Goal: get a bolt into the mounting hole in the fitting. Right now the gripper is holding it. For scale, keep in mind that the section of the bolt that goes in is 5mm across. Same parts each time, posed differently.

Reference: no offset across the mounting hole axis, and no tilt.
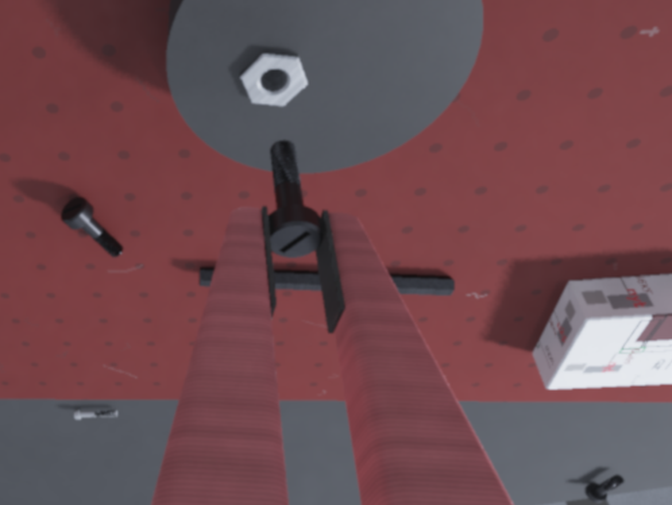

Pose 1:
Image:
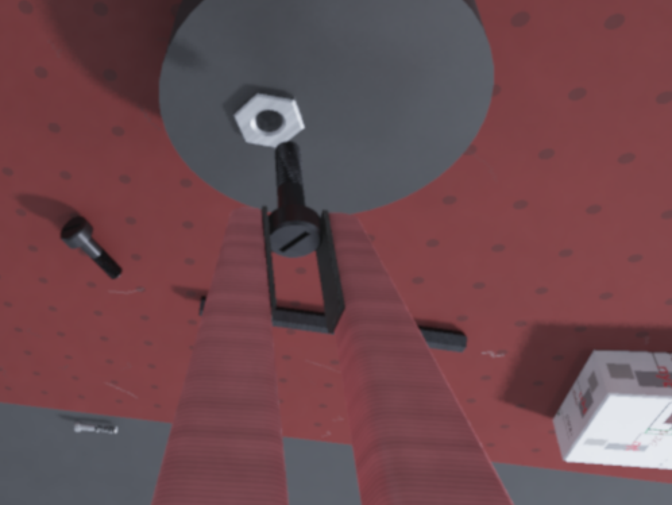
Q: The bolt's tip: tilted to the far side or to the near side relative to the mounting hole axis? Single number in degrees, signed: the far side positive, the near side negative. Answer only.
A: 0
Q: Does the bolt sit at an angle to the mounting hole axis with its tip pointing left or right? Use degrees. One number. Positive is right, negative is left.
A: -4
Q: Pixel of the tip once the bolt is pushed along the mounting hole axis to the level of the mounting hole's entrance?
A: (288, 117)

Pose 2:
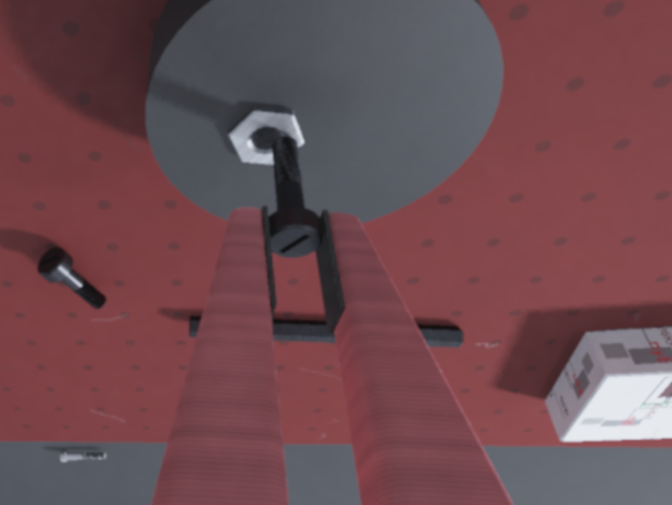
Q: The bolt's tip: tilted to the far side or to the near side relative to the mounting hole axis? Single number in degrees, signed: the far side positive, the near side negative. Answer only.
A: -4
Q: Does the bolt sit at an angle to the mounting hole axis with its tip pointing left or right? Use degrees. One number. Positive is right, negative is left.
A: +1
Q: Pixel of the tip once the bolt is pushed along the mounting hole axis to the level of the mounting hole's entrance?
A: (284, 143)

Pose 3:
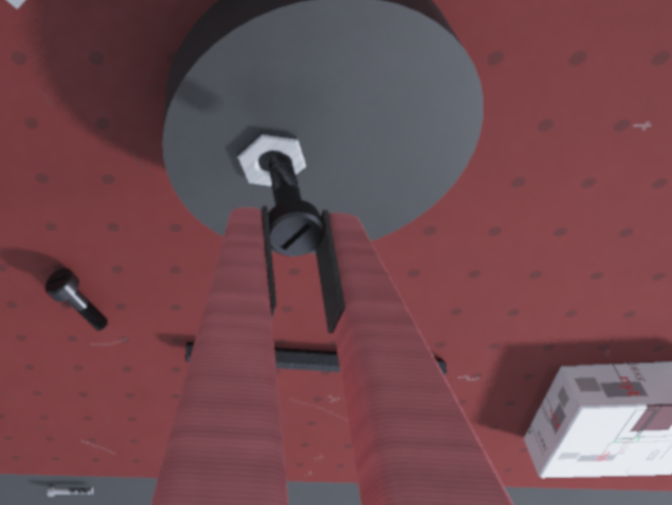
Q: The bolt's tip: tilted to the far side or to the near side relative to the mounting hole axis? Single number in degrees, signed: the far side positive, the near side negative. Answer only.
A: +6
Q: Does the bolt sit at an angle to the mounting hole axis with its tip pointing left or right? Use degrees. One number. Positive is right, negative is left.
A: -2
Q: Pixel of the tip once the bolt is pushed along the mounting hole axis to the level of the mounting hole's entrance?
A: (276, 142)

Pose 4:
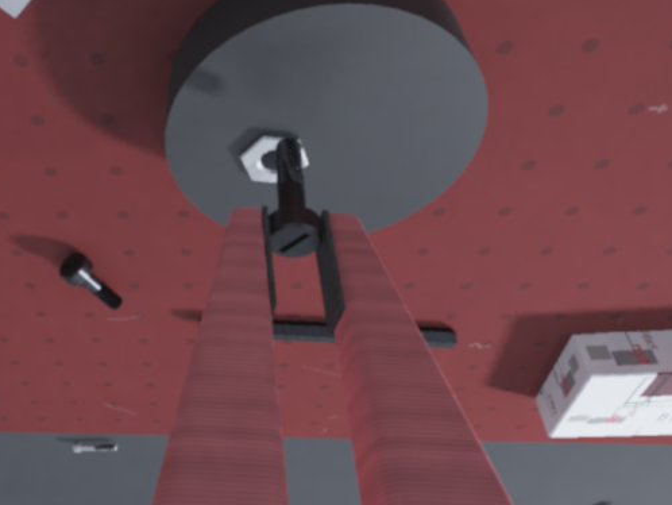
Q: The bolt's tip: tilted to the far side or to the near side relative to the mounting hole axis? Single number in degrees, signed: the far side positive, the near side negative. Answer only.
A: -1
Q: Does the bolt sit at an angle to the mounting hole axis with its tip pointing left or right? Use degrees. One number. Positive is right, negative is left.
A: +2
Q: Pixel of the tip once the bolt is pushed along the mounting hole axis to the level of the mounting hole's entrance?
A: (285, 123)
